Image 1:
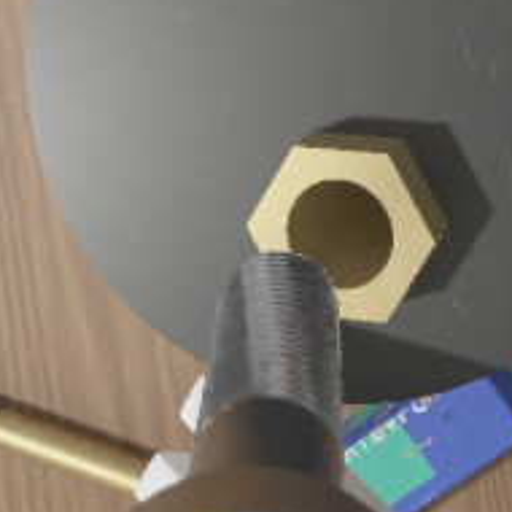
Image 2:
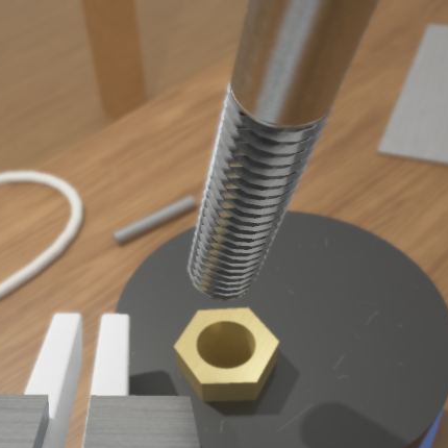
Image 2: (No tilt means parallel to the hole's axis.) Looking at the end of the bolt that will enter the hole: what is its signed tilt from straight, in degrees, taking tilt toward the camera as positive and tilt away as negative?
-12°
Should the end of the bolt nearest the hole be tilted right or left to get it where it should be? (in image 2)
right
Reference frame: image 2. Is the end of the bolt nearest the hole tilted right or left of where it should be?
left
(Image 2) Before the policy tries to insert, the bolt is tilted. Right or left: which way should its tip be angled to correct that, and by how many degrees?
Right, 10 degrees
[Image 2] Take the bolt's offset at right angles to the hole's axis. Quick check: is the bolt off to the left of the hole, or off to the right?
It's off to the left.
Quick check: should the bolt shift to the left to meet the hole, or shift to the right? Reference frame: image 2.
It should shift to the right.
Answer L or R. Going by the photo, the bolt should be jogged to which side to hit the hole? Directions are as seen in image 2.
R
